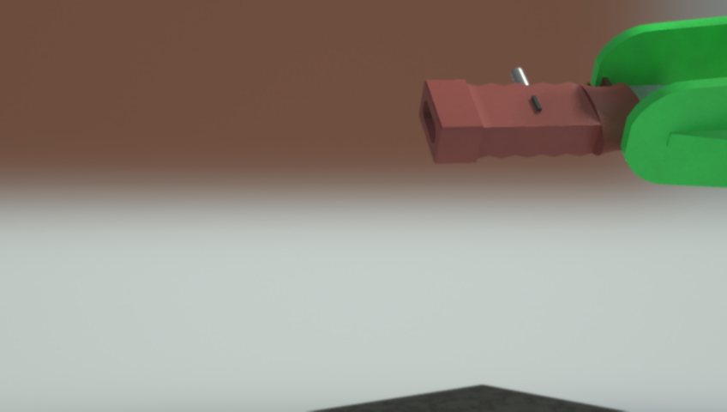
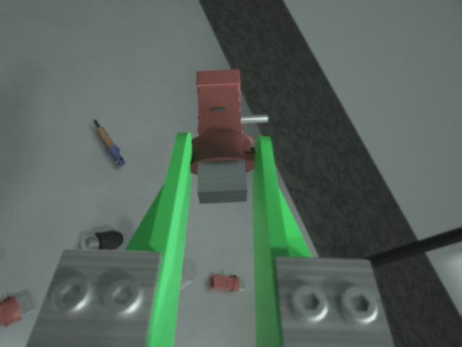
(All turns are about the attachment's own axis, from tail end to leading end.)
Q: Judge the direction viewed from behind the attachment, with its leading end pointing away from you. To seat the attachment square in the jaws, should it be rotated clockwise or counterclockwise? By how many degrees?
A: clockwise, 4°

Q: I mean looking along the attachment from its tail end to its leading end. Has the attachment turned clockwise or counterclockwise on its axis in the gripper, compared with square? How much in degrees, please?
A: counterclockwise, 4°

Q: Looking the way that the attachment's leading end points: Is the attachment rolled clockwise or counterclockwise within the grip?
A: counterclockwise
